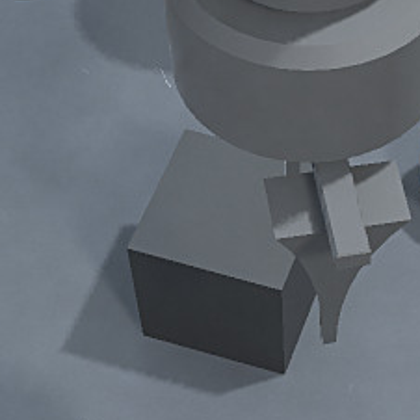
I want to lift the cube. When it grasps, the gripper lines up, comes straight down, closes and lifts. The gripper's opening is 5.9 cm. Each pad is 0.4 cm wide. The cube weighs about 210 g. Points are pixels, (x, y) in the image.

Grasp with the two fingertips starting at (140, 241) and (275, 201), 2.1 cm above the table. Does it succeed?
No
